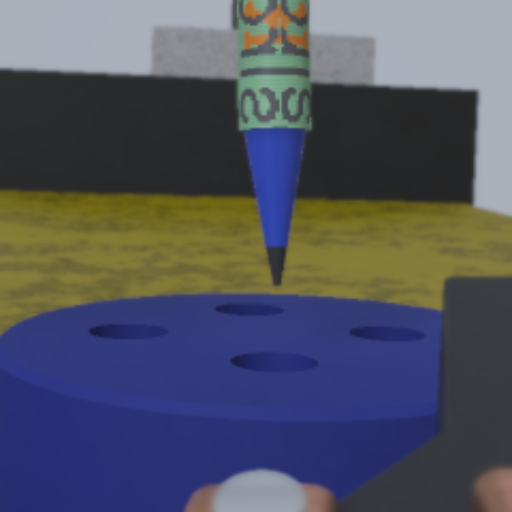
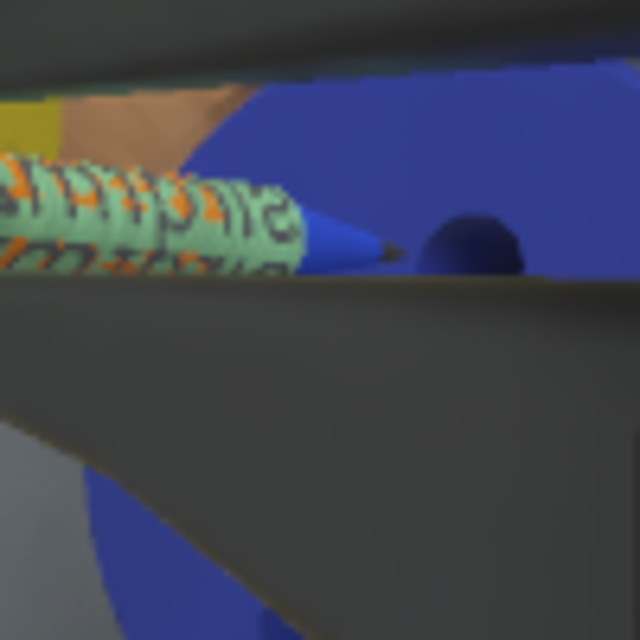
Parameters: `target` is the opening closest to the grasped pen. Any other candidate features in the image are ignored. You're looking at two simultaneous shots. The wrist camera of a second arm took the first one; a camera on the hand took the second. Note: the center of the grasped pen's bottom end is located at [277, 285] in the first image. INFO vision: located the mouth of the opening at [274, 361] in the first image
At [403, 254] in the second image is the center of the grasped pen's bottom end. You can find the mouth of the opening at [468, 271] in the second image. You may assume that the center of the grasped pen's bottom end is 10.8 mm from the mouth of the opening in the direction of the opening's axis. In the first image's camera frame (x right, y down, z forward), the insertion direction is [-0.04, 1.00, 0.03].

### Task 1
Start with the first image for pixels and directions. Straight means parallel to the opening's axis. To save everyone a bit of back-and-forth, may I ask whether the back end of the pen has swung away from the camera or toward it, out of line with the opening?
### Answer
Away
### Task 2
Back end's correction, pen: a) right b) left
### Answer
a
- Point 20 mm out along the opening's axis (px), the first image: [279, 220]
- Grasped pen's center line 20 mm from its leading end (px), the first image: [275, 143]
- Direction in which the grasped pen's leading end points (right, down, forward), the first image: [0.02, 1.00, -0.06]
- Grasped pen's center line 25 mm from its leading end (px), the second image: [237, 237]
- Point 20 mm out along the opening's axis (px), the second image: [345, 238]
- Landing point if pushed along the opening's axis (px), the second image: [468, 272]
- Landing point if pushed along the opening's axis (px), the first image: [274, 361]
